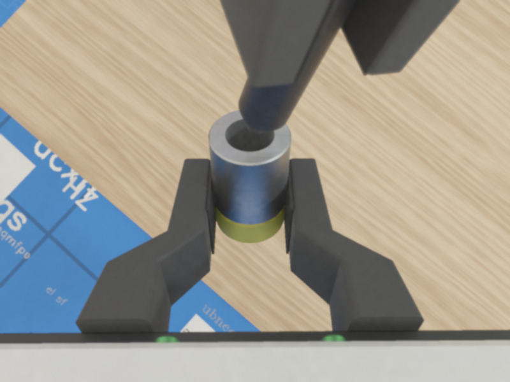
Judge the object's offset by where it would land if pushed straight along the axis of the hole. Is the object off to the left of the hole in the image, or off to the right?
It's off to the right.
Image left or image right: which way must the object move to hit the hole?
Image left
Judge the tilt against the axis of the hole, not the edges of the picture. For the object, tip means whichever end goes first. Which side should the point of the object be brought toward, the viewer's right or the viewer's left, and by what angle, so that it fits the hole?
The viewer's right, 15°
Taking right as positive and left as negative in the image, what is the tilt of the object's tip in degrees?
-15°
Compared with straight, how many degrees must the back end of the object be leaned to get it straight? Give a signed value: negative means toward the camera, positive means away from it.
+13°
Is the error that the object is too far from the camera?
No
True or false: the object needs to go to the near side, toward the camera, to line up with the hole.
False
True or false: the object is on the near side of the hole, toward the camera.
True
